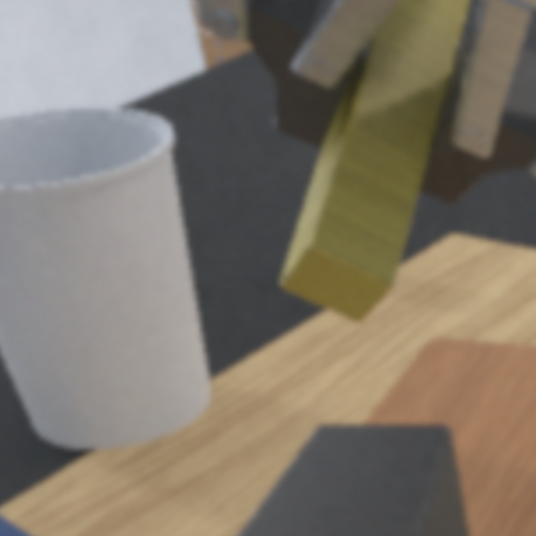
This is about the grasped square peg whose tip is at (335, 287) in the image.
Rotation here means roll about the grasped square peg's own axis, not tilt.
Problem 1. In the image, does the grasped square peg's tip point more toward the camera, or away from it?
toward

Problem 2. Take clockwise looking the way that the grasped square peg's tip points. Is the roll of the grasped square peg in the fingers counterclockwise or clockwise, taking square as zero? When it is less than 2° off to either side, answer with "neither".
counterclockwise
